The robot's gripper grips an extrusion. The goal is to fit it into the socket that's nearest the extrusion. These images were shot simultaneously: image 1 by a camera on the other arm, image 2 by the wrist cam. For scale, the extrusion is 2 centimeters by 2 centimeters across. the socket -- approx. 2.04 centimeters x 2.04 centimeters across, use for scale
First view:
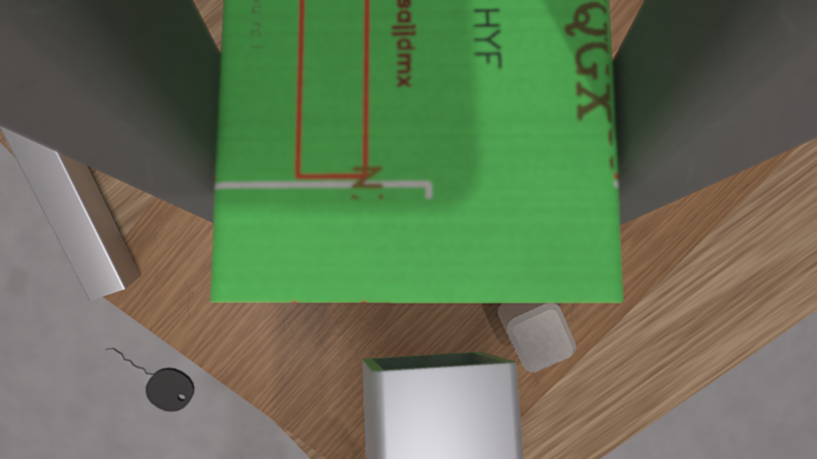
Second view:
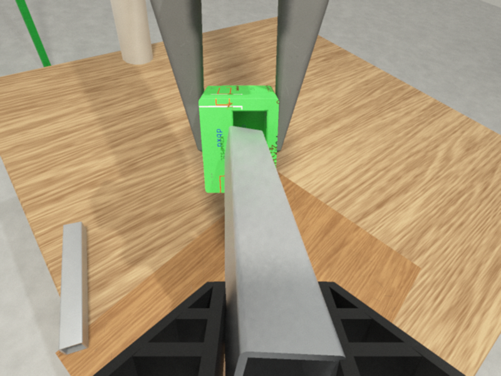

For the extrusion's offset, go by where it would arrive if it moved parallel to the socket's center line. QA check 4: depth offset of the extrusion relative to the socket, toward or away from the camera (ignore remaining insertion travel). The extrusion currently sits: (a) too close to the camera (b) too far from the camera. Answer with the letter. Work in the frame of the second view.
b
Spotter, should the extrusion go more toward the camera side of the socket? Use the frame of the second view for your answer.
Yes
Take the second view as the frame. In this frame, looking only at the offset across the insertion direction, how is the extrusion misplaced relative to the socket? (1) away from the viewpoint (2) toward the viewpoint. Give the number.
1
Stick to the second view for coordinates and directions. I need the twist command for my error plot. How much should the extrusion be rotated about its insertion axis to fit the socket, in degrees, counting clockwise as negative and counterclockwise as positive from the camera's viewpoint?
10°
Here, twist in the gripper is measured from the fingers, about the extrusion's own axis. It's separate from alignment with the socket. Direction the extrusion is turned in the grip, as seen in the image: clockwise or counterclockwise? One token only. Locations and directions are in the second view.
clockwise
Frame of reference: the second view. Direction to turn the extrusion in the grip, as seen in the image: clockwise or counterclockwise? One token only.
counterclockwise
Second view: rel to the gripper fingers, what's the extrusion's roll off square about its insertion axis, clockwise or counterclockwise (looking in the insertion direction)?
clockwise
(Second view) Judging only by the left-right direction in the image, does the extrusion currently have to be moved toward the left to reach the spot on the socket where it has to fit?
No
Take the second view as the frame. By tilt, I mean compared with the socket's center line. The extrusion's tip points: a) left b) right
a
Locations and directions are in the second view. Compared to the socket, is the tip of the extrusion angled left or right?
Left.
